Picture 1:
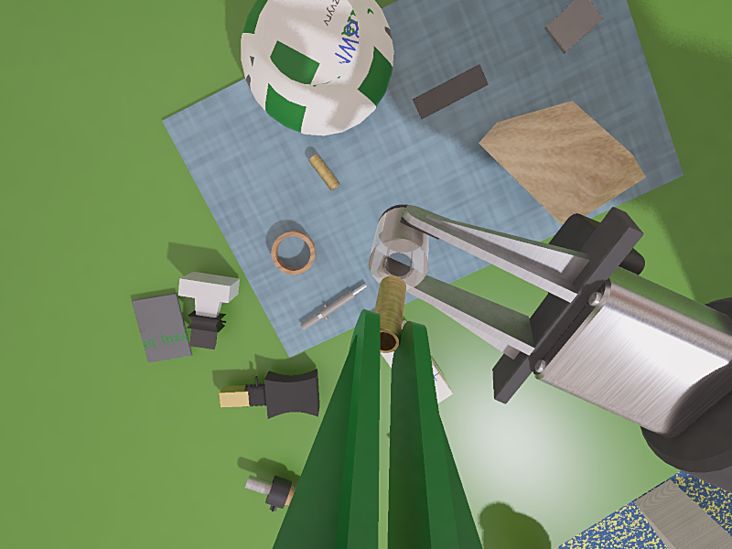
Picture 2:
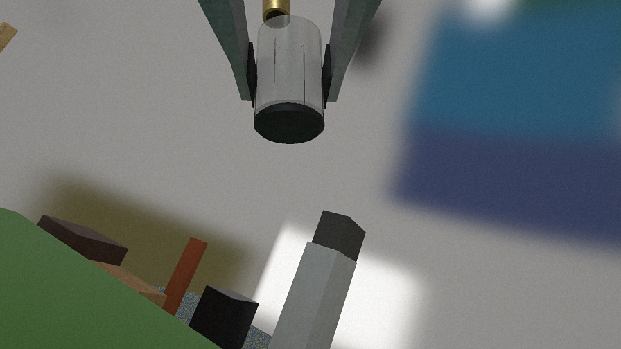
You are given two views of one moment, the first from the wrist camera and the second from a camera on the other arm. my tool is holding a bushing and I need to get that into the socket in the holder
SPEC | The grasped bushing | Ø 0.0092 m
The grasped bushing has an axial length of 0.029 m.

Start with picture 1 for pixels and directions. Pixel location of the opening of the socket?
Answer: (398, 265)

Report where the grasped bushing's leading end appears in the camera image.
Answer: (392, 286)

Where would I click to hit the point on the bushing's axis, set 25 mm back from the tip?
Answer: (385, 333)

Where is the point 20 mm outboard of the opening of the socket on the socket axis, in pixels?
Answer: (394, 296)

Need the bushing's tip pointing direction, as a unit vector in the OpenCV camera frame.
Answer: [0.14, -0.52, 0.84]

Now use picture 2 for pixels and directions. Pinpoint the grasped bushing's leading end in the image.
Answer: (276, 18)

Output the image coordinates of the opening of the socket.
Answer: (289, 38)

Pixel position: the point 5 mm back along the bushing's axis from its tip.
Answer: (276, 6)

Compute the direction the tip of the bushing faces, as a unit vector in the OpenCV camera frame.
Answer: [0.04, 0.96, -0.29]

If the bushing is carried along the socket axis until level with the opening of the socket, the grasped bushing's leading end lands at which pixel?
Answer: (276, 37)

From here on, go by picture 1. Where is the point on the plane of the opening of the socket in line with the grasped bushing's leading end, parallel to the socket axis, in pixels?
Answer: (394, 275)

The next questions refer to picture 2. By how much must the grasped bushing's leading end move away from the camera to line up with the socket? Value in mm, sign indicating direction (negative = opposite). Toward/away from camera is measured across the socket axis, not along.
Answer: 0.3

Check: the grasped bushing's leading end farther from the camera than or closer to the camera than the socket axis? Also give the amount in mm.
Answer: Closer, 0.3 mm

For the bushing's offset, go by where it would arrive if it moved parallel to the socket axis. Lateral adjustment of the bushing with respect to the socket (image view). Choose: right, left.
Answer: Right

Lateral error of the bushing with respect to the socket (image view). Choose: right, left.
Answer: Left

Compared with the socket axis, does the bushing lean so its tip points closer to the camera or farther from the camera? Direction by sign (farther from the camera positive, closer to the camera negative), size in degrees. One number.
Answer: 0
